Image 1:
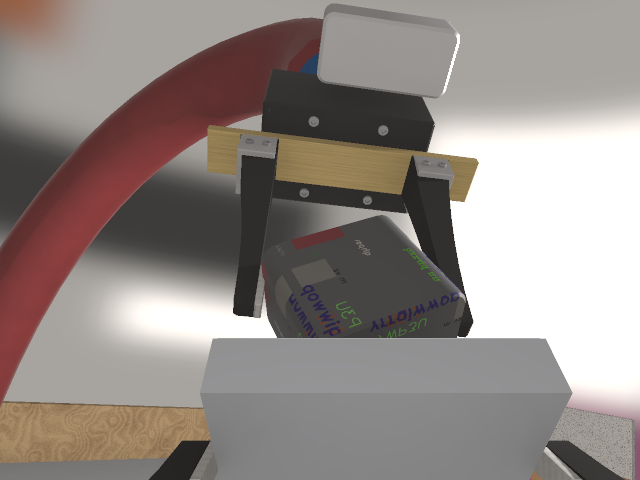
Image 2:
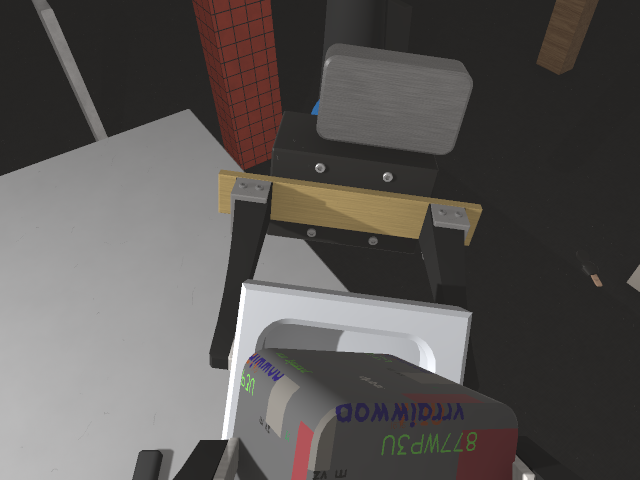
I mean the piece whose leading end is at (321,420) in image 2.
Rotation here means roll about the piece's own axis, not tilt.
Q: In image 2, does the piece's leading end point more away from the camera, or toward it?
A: away
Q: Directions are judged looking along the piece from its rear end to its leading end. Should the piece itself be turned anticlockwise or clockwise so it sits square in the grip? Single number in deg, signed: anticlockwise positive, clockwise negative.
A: 9.3
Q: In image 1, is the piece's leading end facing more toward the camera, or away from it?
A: toward
